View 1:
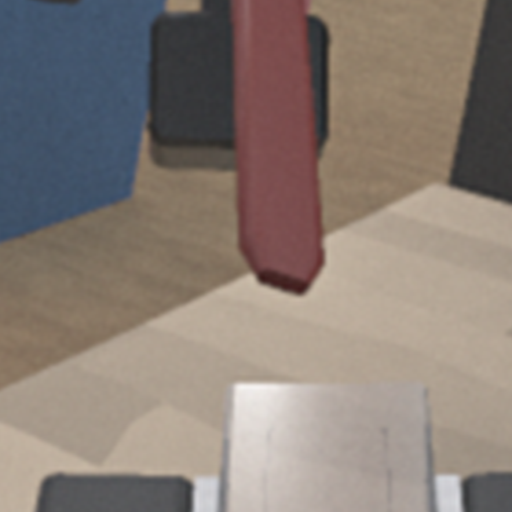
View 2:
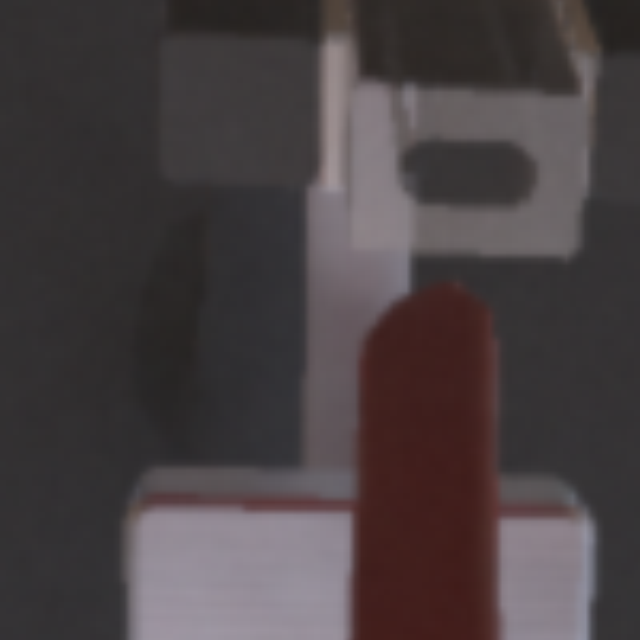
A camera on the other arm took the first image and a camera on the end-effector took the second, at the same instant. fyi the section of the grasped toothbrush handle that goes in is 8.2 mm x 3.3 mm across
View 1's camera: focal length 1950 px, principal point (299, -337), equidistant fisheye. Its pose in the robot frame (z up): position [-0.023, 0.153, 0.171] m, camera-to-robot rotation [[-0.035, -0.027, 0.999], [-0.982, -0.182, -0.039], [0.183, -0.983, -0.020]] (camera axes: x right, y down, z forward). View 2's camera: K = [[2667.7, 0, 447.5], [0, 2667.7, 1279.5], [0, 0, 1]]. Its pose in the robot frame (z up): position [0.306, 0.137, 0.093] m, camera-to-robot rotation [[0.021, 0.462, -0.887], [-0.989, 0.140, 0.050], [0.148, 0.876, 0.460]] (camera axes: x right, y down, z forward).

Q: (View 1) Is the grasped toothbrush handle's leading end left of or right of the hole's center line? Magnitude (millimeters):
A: Left, 3.7 mm
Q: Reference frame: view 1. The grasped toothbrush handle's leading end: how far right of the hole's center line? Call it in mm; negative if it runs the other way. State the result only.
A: -3.7
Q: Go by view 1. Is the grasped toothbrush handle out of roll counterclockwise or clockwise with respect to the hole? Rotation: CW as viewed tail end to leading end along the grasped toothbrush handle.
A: Counterclockwise
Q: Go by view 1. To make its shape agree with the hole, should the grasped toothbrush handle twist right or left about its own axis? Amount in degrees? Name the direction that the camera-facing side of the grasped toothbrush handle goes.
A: Left, 25°
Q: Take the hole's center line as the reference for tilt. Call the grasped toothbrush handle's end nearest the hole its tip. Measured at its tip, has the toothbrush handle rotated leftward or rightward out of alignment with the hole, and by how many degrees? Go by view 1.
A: Rightward, 3°
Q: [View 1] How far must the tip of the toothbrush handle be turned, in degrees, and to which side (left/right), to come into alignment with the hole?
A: 3 degrees, left
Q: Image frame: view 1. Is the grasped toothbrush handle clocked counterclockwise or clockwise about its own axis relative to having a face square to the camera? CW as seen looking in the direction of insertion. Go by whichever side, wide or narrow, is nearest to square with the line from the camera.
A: Counterclockwise
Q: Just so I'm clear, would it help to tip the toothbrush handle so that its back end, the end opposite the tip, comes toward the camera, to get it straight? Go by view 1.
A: No
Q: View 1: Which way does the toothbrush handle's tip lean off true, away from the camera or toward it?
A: Away
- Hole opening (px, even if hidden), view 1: (327, 436)
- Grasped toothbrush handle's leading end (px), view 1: (283, 282)
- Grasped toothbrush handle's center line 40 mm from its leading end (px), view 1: (270, 36)
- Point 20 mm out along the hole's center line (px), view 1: (326, 297)
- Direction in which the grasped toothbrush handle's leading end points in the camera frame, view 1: [0.04, 0.37, -0.93]
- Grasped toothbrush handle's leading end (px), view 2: (427, 304)
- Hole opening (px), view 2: (468, 174)
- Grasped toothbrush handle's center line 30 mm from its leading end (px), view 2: (424, 587)
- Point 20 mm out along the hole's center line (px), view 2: (488, 286)
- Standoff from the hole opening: 21.4 mm
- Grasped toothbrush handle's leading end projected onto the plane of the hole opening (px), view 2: (411, 182)
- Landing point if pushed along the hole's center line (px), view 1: (278, 430)
